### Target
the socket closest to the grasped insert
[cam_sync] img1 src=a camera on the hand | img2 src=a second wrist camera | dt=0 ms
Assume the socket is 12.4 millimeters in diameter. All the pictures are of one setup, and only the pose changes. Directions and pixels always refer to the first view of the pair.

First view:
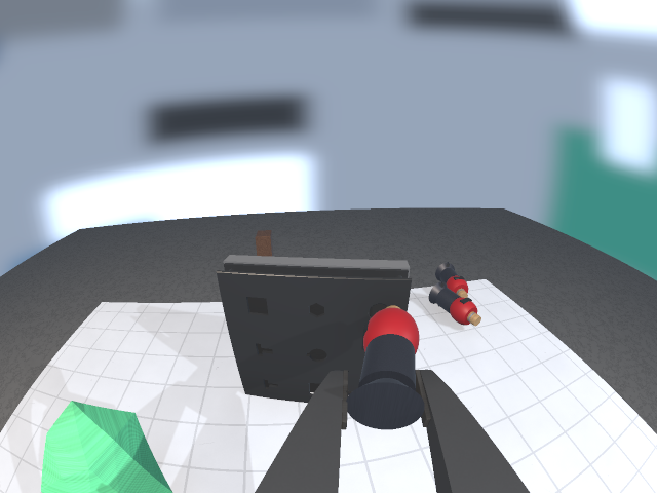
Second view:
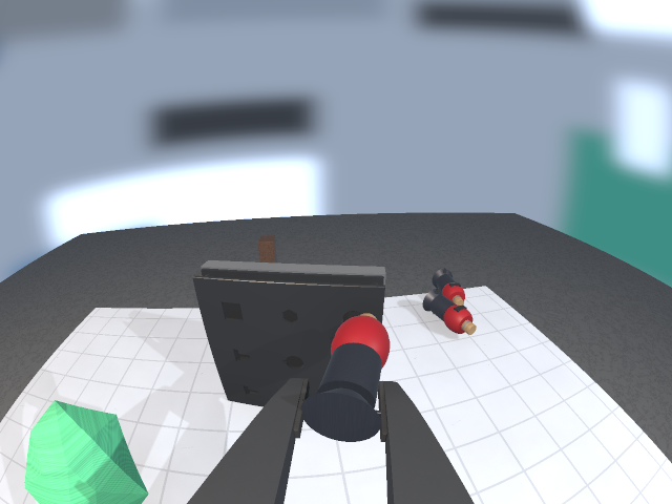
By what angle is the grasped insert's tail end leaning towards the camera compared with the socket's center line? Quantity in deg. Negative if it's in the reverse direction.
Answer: 2.9

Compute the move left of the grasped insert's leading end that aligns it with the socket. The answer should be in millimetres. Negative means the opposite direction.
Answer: 8
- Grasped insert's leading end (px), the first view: (393, 313)
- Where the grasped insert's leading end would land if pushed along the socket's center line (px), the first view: (392, 312)
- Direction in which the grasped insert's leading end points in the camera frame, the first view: [0.23, -0.32, 0.92]

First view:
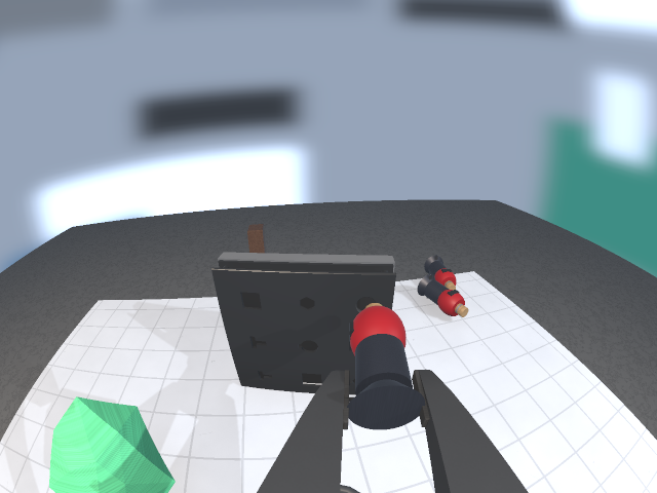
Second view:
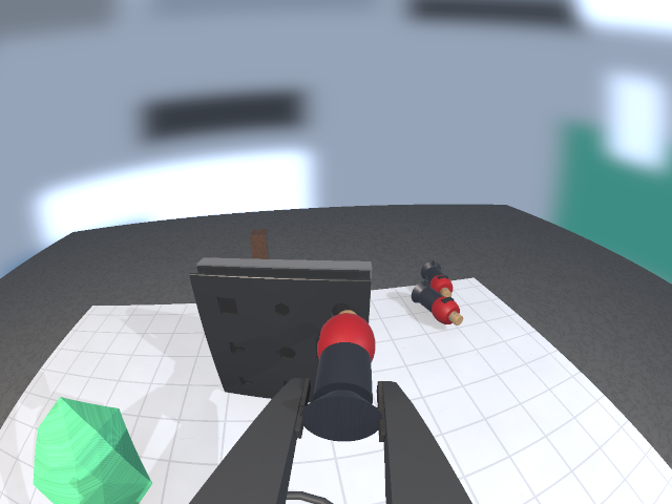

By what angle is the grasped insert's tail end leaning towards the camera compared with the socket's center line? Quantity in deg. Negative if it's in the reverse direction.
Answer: 0.9

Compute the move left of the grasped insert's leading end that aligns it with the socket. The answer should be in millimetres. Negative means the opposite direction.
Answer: 5
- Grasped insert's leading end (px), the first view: (374, 310)
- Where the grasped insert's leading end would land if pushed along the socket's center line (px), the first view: (372, 300)
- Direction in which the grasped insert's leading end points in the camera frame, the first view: [0.07, -0.36, 0.93]

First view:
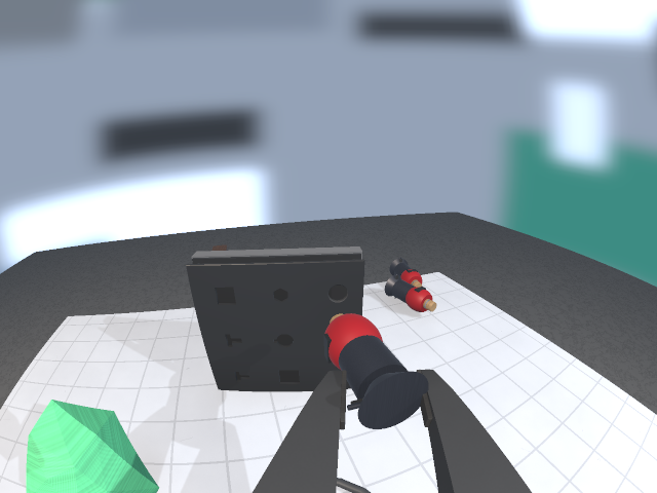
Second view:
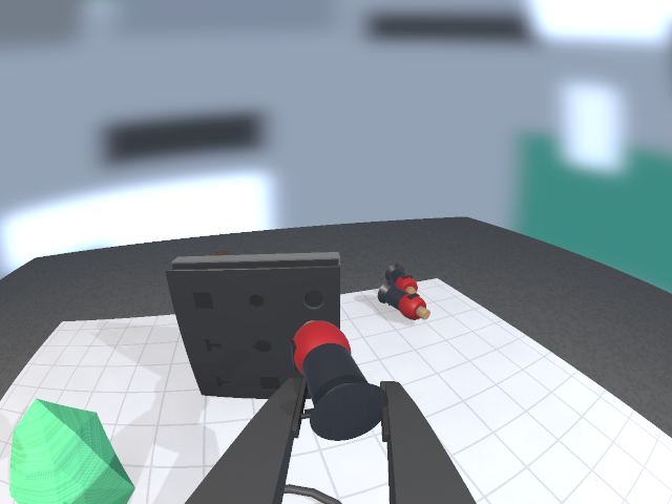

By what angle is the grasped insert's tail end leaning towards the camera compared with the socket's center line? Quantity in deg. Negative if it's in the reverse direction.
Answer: 2.2

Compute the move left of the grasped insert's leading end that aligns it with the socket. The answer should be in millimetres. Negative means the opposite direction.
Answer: -3
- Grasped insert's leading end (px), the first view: (338, 322)
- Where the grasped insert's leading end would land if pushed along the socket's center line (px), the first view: (335, 303)
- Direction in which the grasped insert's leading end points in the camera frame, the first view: [-0.28, -0.22, 0.94]
